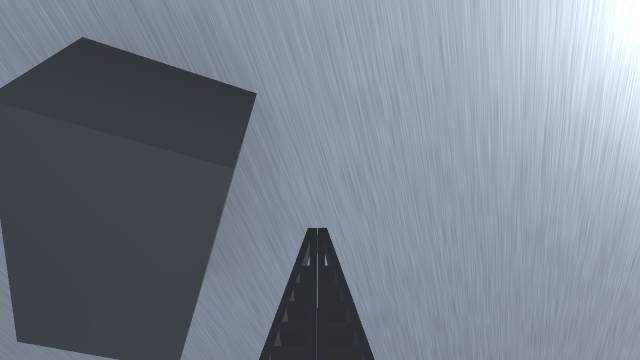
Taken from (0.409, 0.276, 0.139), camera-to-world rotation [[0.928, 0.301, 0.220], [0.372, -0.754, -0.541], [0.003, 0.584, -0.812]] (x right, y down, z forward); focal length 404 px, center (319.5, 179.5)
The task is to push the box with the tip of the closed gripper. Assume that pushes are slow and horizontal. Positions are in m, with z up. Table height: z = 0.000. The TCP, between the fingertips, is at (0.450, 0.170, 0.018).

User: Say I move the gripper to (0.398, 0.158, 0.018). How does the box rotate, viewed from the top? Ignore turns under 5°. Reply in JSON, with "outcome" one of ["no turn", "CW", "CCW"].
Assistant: {"outcome": "no turn"}

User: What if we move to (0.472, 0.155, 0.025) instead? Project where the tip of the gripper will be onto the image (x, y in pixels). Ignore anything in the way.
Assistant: (351, 281)

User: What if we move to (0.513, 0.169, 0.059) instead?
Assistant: (477, 359)

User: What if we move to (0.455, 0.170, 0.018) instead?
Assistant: (327, 235)

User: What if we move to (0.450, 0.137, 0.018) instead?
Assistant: (290, 282)
